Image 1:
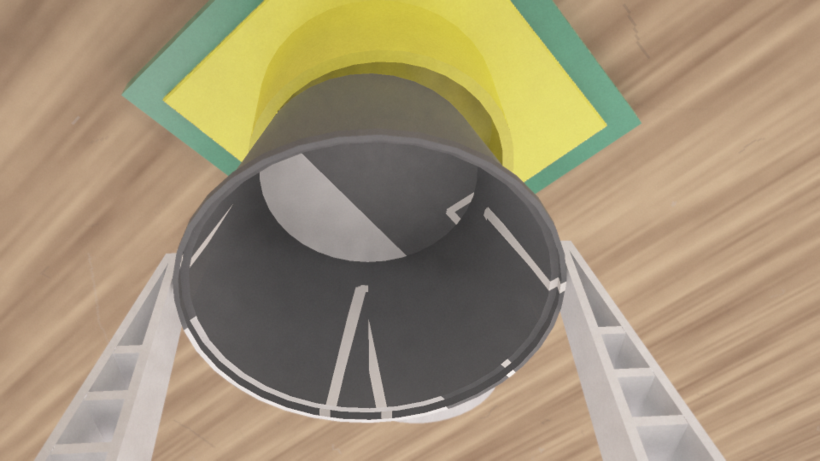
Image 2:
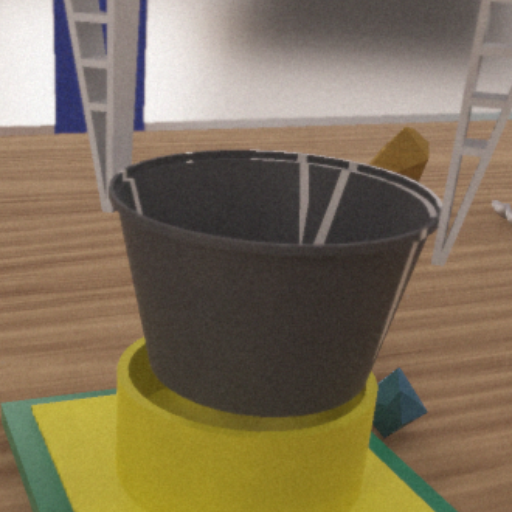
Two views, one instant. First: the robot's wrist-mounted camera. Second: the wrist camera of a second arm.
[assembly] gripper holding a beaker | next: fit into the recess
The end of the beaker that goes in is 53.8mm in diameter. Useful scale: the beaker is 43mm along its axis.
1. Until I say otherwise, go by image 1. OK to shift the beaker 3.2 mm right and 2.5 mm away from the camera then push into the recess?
Yes. It's already straight, so go ahead.
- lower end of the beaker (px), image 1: [369, 177]
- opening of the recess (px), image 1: [382, 173]
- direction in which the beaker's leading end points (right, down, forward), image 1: [-0.06, -0.62, 0.78]
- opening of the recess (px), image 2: [246, 371]
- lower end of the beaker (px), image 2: [257, 360]
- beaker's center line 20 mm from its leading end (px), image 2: [264, 286]
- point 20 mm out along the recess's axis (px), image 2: [253, 298]
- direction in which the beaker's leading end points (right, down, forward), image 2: [-0.04, 0.88, 0.47]
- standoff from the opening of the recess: 4.7 mm
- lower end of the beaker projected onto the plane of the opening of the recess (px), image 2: [256, 377]
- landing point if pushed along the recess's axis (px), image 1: [369, 166]
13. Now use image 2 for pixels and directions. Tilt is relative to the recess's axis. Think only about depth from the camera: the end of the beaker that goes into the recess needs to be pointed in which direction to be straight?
Toward the camera
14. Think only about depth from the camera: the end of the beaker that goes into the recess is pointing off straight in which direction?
Away from the camera
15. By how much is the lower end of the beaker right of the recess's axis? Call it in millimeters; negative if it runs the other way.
+2.6
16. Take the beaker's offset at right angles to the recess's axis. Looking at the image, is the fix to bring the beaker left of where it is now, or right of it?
The fix is to bring it left.
